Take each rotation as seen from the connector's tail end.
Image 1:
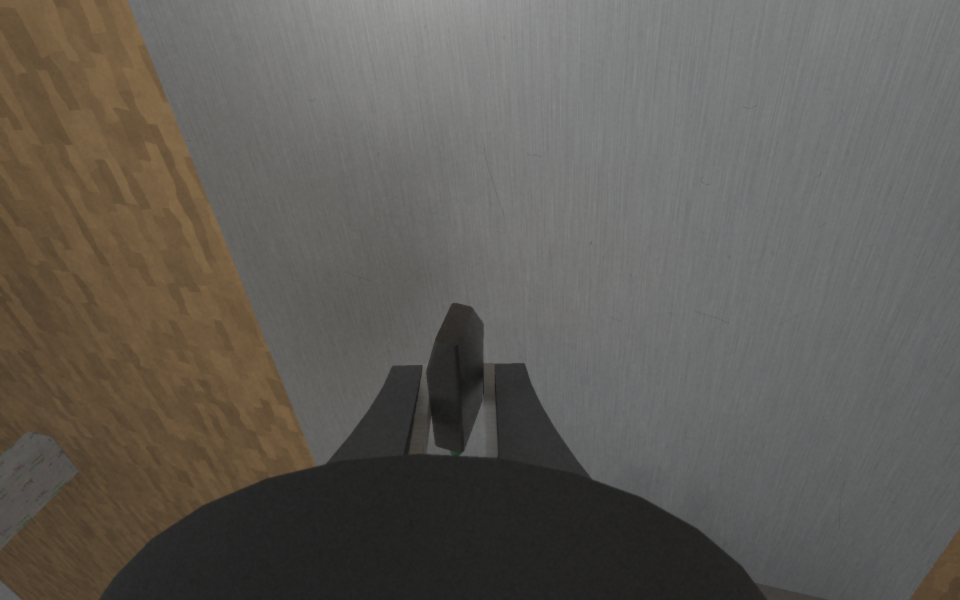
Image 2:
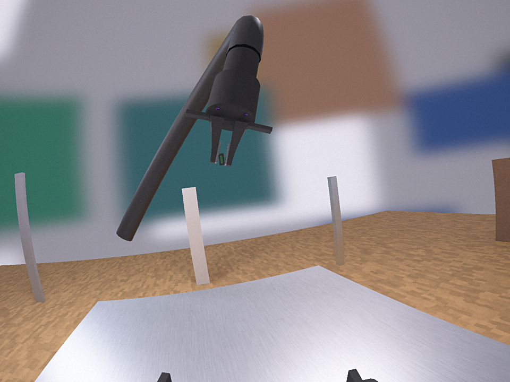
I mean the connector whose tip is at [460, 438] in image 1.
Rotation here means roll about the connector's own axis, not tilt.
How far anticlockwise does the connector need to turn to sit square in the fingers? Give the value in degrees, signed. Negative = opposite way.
+18
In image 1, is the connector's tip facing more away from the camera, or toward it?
away
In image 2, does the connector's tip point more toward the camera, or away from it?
toward
